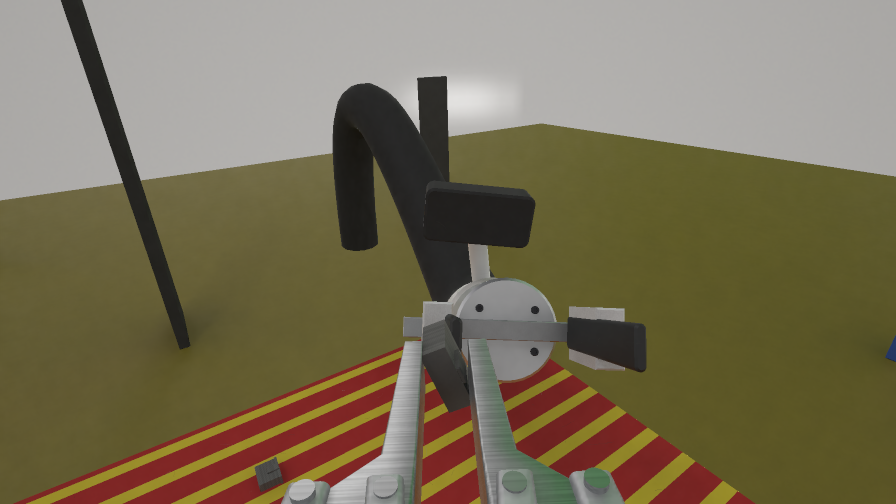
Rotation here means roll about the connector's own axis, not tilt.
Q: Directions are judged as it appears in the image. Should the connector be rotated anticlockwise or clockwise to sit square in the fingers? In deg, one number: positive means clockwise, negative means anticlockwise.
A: +21
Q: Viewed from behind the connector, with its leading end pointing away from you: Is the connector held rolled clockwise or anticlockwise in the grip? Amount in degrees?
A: 21° anticlockwise
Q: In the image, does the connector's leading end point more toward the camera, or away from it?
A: Away
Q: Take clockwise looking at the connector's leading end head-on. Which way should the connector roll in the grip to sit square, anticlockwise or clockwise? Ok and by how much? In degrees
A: 21° anticlockwise
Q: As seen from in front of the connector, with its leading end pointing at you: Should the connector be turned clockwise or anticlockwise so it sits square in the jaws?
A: Anticlockwise
